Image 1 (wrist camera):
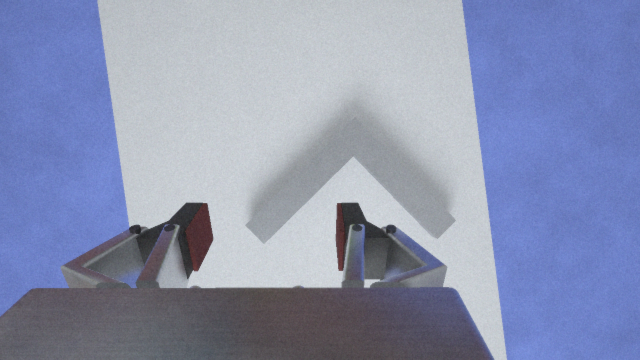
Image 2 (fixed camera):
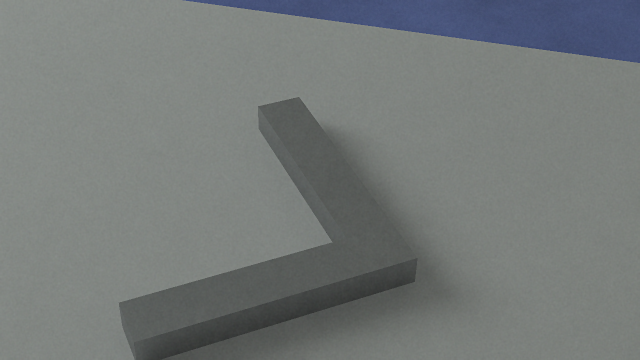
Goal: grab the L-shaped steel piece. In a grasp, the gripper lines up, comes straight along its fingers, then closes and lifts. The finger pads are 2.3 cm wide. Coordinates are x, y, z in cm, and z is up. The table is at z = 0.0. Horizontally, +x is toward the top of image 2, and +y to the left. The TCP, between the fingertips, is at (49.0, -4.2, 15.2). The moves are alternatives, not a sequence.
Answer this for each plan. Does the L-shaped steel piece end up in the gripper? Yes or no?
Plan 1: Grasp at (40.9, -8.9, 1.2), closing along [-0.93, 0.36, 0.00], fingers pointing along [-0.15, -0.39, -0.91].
No
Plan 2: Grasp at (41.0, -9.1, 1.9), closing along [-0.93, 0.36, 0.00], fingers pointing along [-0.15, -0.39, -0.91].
No
